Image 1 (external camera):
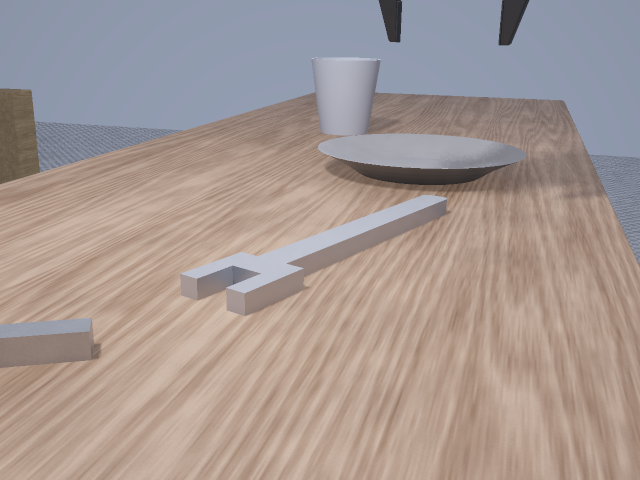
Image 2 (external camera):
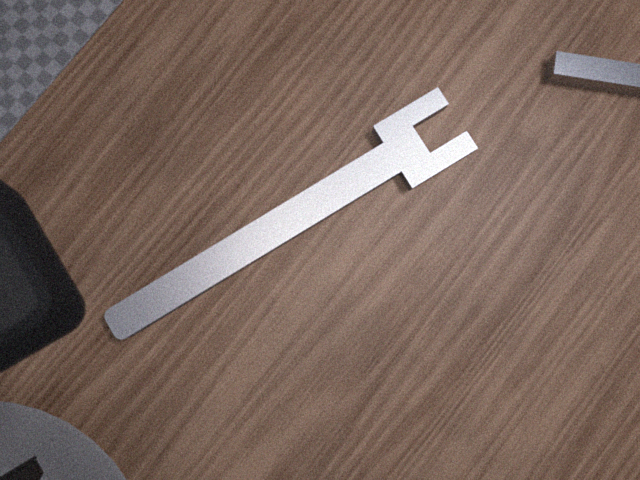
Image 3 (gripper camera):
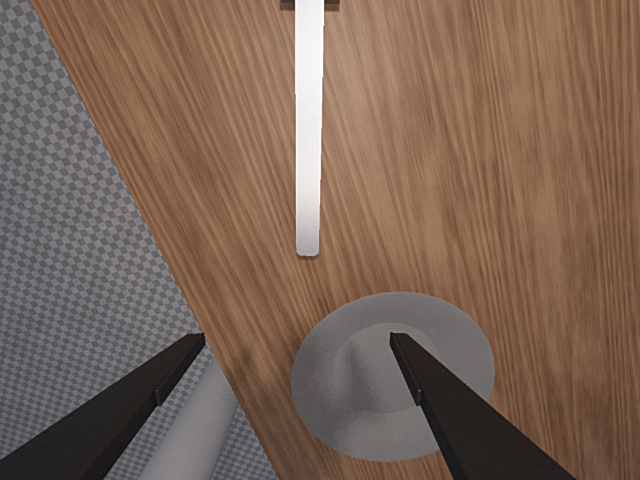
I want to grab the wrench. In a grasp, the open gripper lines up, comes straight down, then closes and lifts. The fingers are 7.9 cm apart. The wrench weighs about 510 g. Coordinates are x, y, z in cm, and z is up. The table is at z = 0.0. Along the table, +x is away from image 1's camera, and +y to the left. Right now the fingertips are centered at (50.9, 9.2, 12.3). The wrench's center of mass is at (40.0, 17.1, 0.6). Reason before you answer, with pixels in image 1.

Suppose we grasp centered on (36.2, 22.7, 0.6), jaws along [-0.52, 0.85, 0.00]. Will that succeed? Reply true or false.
Open fingertips: (171, 273) and (300, 252)
Their height above the table: 0.6 cm
Way in: a finger hits the wrench at (302, 243).
Answer: false
